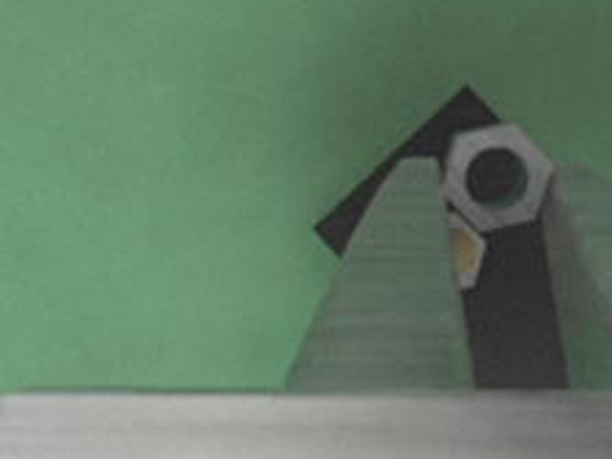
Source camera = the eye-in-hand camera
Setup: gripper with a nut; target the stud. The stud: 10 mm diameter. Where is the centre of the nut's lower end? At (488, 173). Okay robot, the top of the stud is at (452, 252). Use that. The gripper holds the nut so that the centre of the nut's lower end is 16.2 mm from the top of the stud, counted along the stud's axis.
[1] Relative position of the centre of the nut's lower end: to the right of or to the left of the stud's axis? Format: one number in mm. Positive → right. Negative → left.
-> 5
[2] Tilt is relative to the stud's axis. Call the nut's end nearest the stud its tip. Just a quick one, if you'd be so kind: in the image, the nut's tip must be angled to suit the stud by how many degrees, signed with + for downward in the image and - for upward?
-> +13°
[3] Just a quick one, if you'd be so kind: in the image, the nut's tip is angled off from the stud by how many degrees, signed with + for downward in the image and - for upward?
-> -13°
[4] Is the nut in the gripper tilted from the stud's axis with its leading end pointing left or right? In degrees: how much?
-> Right, 1°
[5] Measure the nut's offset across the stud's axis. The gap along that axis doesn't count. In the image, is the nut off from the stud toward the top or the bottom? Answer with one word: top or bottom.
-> top
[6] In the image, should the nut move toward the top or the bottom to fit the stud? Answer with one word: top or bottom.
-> bottom
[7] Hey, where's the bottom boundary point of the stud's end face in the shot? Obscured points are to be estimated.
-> (452, 276)
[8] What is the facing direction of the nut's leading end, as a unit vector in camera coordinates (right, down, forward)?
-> [0.03, -0.15, 0.99]
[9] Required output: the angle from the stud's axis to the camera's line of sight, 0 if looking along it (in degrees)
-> 7°
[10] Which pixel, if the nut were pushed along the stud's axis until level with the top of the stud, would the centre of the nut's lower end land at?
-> (474, 183)
